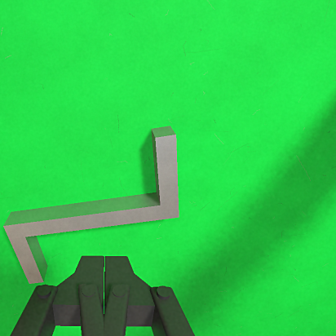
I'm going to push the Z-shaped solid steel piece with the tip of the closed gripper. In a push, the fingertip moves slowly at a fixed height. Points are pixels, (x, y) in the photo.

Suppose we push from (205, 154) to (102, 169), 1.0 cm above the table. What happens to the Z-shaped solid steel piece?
It slides, and turns counterclockwise by about 20° (seen from above).

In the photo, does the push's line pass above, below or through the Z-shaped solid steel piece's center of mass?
Above it

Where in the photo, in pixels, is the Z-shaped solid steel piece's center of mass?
(91, 214)
